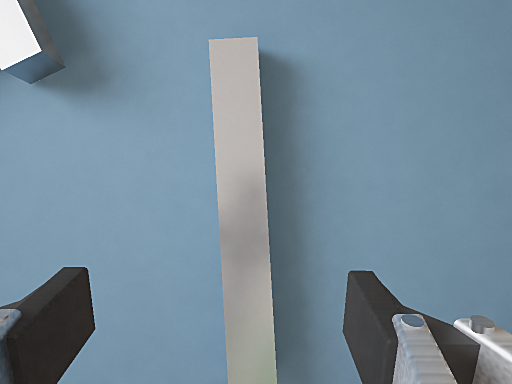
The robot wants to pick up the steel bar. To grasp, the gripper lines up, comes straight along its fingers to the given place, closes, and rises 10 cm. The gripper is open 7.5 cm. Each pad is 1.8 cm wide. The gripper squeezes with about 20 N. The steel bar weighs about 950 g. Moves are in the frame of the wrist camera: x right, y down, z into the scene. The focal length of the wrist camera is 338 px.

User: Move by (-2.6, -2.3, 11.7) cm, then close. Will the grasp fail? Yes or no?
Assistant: Yes
